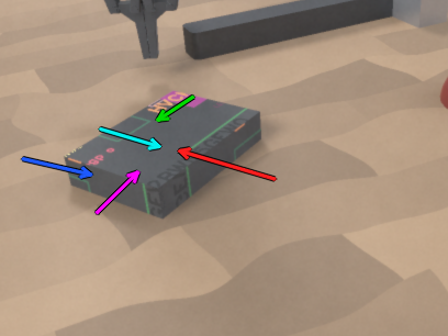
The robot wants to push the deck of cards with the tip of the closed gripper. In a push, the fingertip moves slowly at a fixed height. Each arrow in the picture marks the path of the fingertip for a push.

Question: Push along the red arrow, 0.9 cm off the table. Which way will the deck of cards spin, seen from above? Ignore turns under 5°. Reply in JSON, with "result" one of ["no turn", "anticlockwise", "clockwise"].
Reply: {"result": "no turn"}
